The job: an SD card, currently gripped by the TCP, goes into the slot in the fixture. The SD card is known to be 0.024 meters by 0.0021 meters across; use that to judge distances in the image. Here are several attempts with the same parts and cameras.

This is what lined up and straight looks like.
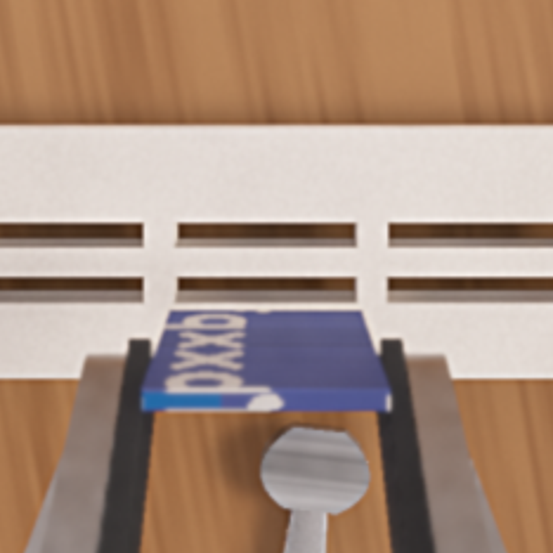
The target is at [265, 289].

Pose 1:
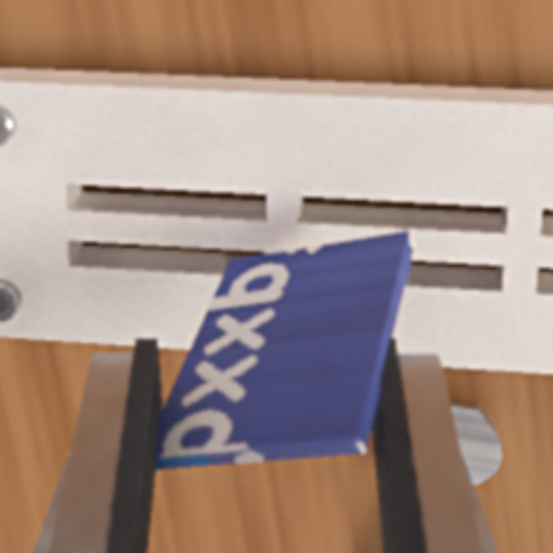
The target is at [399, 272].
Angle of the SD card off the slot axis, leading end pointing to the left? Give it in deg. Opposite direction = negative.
-8
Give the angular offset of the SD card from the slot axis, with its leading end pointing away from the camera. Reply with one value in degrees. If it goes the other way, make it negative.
-18
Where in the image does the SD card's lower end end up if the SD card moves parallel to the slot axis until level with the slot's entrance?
[321, 240]
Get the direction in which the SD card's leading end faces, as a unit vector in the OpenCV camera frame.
[0.26, -0.50, 0.82]

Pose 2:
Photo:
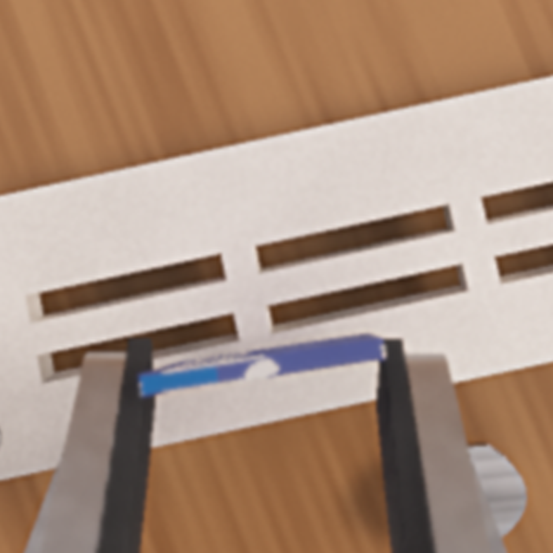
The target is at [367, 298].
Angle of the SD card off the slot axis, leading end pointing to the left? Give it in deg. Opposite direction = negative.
-1
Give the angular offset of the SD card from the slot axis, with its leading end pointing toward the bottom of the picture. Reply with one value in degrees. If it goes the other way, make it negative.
8
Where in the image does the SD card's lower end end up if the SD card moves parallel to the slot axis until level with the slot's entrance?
[274, 354]
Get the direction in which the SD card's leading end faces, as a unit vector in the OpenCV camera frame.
[0.05, 0.21, 0.98]

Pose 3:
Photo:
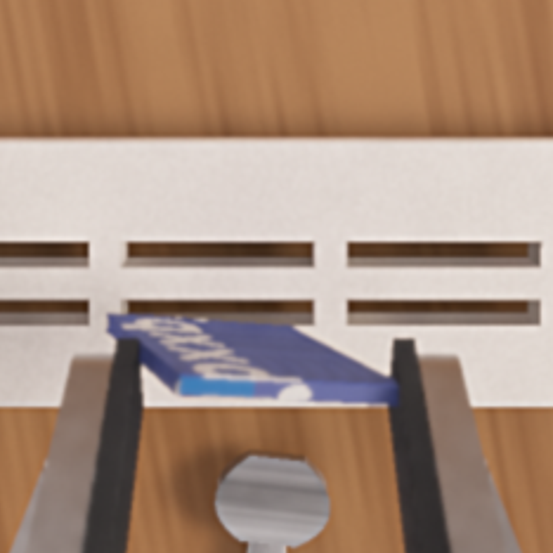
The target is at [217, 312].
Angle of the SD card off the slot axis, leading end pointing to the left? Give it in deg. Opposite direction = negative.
20
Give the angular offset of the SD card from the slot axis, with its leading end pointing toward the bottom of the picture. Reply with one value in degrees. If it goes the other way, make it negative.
3
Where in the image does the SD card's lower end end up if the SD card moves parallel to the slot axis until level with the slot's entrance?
[203, 312]
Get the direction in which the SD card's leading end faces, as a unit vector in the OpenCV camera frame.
[-0.35, 0.02, 0.94]

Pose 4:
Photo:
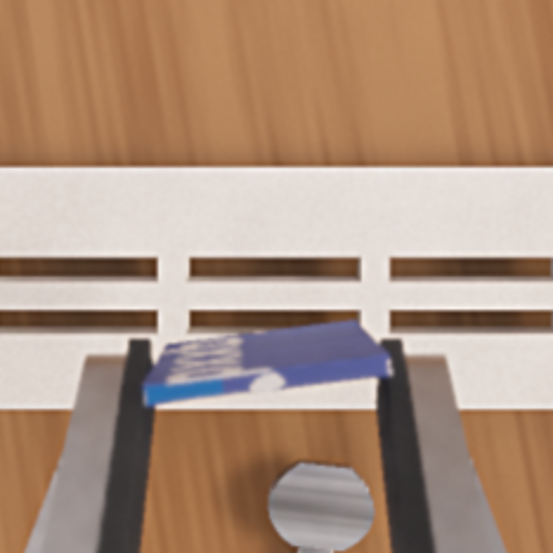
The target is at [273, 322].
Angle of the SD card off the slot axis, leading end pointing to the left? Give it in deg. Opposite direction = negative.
1
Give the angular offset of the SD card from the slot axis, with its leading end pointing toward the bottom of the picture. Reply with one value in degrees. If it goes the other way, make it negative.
2
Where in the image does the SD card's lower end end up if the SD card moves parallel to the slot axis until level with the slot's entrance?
[262, 314]
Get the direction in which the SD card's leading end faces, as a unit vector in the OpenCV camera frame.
[-0.02, 0.11, 0.99]

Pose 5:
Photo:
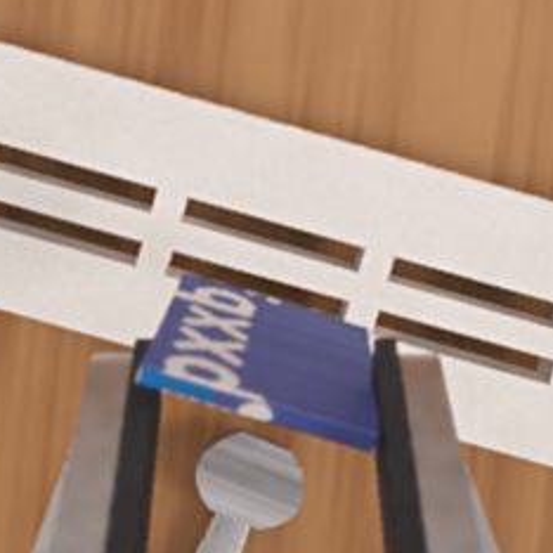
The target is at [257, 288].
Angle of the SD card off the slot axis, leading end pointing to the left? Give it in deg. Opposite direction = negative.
-4
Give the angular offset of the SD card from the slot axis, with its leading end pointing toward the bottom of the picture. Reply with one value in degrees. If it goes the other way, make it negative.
-5
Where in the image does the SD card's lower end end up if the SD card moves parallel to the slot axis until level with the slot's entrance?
[272, 286]
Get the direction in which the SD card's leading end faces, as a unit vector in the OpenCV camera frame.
[0.06, -0.10, 0.99]

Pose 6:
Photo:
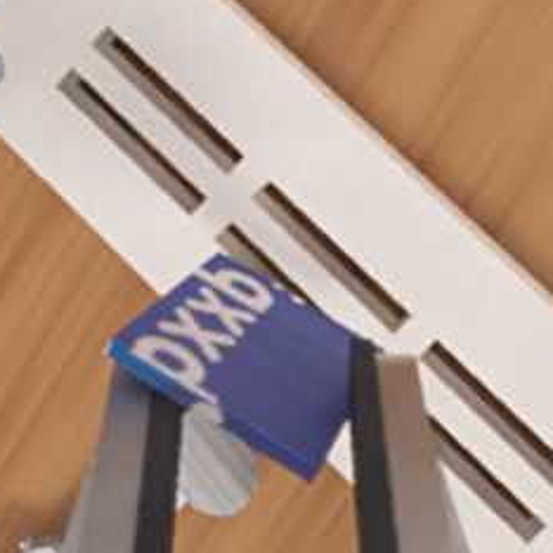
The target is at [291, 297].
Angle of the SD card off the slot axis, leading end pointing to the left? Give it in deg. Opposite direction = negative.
-4
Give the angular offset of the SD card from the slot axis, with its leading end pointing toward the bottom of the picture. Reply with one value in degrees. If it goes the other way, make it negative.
-5
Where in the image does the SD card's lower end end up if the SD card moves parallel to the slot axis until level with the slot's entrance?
[307, 294]
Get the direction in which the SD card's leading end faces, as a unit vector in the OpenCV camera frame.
[0.29, -0.12, 0.95]

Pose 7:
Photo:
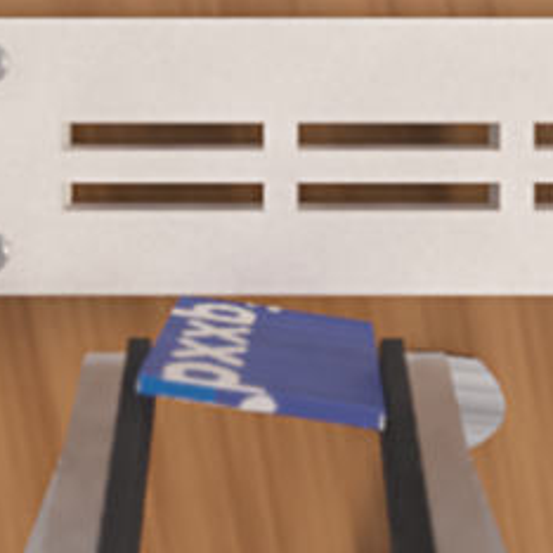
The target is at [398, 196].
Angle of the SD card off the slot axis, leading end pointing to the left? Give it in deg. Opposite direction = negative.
-3
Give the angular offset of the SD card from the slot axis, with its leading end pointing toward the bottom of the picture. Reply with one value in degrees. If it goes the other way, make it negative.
-1
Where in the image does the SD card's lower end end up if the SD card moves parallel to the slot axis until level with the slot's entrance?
[275, 314]
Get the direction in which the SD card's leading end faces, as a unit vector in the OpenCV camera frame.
[0.06, -0.05, 1.00]
